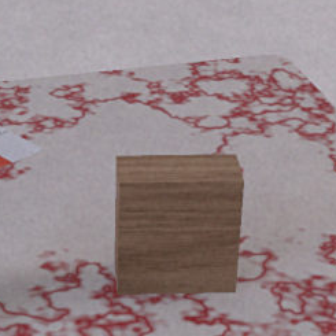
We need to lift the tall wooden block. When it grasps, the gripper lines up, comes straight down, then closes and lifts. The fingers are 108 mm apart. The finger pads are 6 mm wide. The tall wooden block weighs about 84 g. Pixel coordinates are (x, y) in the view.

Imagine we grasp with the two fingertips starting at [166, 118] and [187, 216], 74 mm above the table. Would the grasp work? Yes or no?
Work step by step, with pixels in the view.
Way in: clear.
Between the pads: nothing. They close 3 mm short of it.
Answer: No
